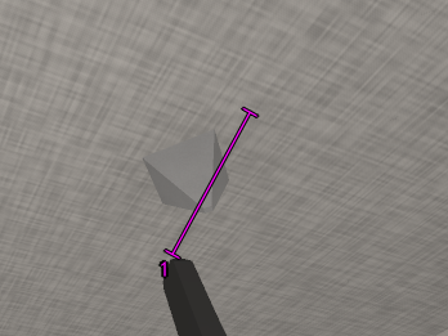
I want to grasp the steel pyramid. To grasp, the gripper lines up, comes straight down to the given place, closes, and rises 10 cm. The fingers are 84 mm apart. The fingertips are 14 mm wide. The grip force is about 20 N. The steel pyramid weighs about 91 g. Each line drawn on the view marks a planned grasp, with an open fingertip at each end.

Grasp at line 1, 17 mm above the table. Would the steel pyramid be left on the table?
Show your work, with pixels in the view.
Open fingertips: [172, 254] and [249, 112]
Way in: clear.
The fingers overlap it by 10 mm from their tips.
They meet a corner or a slope.
That's too steep for friction to hold.
Answer: Yes.
